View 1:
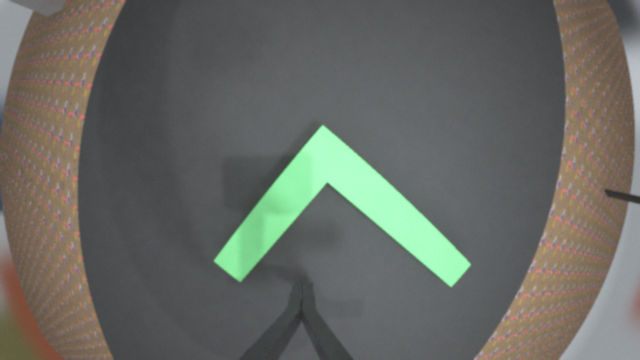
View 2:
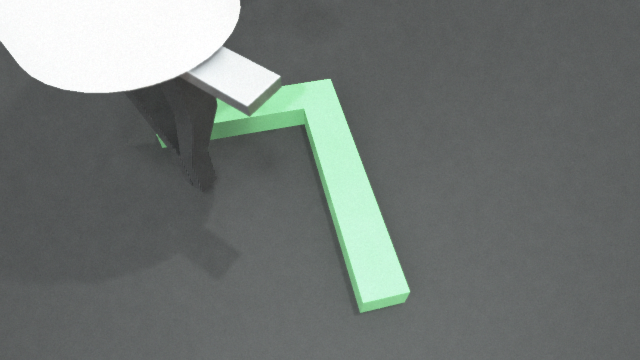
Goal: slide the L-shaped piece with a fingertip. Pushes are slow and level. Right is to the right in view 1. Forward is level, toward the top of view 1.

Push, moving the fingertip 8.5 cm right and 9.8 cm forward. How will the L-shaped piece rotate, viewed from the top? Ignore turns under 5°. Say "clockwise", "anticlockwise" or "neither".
anticlockwise
